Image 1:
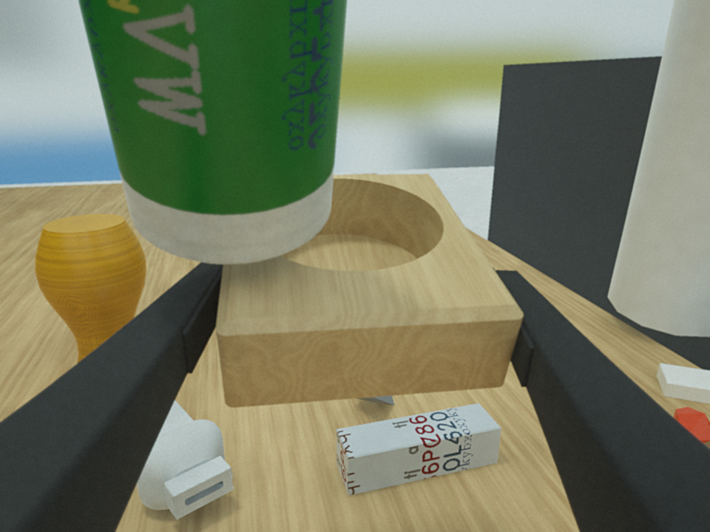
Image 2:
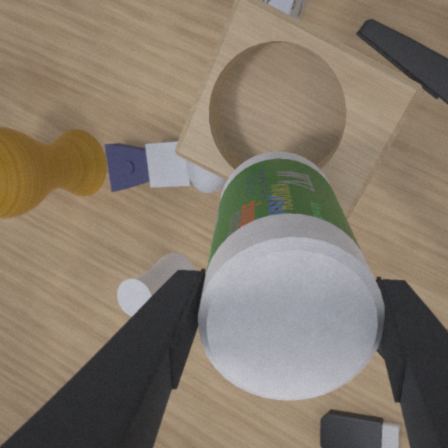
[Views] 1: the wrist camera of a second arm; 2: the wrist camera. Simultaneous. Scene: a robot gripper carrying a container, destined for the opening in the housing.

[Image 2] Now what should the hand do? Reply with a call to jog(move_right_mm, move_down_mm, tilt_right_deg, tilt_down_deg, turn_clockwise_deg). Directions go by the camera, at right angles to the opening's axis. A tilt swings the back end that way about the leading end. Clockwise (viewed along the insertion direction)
jog(-1.9, -30.0, -9, -3, 0)
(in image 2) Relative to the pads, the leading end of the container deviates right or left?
left
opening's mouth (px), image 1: [346, 217]
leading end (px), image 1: [234, 206]
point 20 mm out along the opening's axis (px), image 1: [350, 141]
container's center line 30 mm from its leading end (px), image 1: [224, 64]
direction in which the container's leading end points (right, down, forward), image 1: [-0.09, 0.74, 0.66]
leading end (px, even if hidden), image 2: [276, 207]
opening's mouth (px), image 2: [276, 116]
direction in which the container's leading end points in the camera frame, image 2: [0.00, -0.42, 0.91]
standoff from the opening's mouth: 11 mm
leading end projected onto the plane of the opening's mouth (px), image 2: [280, 200]
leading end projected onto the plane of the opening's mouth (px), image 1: [238, 251]
